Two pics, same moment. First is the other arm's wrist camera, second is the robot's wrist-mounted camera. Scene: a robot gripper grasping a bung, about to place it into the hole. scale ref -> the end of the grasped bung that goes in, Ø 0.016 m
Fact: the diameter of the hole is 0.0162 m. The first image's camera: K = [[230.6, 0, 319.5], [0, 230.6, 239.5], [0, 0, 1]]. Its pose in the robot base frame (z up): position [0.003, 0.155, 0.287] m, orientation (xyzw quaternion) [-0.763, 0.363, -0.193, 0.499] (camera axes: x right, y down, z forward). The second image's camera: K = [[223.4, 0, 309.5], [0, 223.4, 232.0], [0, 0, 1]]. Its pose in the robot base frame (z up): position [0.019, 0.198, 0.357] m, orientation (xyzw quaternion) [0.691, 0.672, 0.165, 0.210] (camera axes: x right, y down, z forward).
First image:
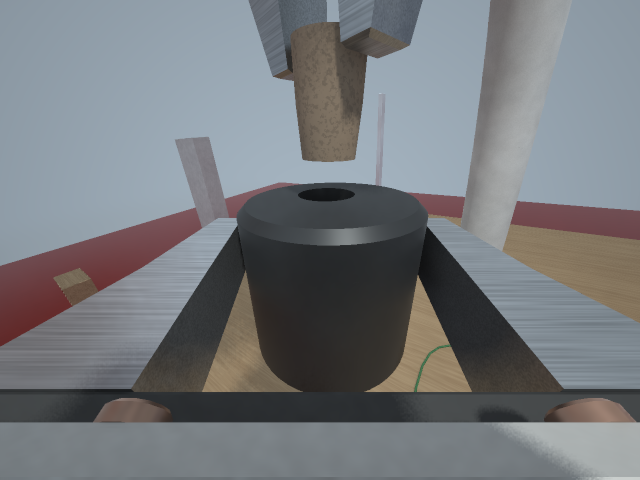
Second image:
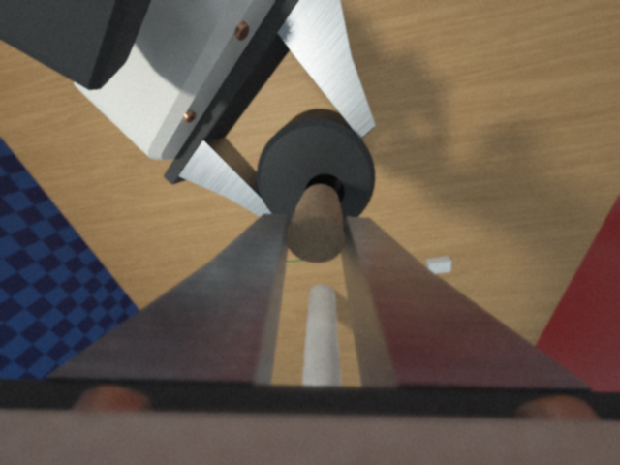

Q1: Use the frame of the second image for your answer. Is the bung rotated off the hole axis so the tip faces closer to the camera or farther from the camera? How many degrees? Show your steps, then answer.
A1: If it were straight, the bung would be seen about 26° from end-on
It's seen about 26° from end-on
Its rear end leans 26 - 26 = 0°
=> 0°
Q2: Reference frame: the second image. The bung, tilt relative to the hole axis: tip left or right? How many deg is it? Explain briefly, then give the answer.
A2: Tip at (320, 201)
20 mm back along its center line: (316, 231)
If it were straight, that would be at (317, 231)
The difference has a component of 1.3 px left
At about 3.37 px/mm, that's 1.3 / 3.37 = 0.4 mm
Its rear end leans asin(0.4 / 20) = 1° that way, so its tip points right
=> 1° right
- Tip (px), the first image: (328, 158)
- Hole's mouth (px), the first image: (326, 194)
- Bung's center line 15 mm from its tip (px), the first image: (329, 91)
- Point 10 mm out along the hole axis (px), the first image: (325, 156)
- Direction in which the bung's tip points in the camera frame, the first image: [0.01, 0.90, 0.43]
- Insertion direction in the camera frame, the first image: [0.02, 0.91, 0.41]
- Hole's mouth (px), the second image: (324, 193)
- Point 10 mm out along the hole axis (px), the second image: (324, 203)
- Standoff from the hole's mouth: 9.7 mm
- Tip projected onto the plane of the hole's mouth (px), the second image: (321, 191)
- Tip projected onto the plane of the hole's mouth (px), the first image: (328, 195)
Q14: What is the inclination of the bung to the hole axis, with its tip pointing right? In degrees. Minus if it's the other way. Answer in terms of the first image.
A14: -1
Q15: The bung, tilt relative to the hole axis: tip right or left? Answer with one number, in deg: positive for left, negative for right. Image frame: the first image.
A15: 1
